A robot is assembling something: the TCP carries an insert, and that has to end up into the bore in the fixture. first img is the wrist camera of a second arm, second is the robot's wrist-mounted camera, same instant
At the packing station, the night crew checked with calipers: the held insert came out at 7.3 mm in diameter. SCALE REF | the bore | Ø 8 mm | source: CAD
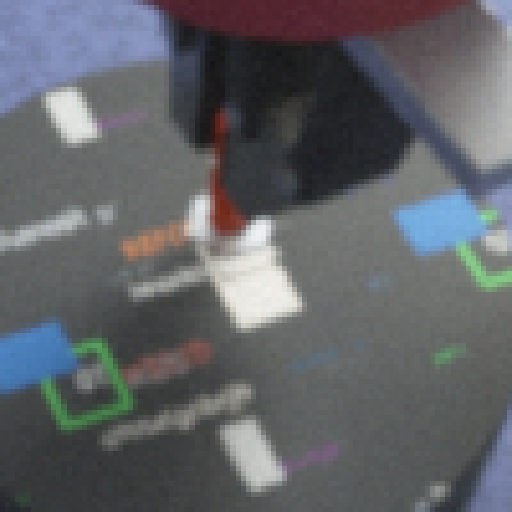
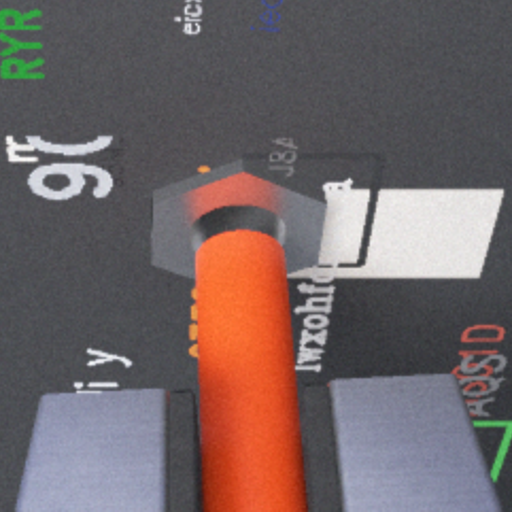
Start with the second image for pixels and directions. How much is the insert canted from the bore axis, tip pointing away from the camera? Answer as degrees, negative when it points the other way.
0
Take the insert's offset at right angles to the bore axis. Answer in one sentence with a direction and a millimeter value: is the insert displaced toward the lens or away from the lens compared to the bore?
It is displaced 1 mm away from the lens.
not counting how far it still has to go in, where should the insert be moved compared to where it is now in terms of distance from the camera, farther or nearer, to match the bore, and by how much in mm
nearer, 1 mm
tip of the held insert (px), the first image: (225, 219)
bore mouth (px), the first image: (230, 221)
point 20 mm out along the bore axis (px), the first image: (239, 148)
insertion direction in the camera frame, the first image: [-0.02, 0.56, 0.83]
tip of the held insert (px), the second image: (240, 258)
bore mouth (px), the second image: (237, 235)
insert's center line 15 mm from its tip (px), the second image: (250, 433)
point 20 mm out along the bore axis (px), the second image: (250, 474)
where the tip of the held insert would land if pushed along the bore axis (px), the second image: (239, 243)
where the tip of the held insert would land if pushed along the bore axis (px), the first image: (225, 223)
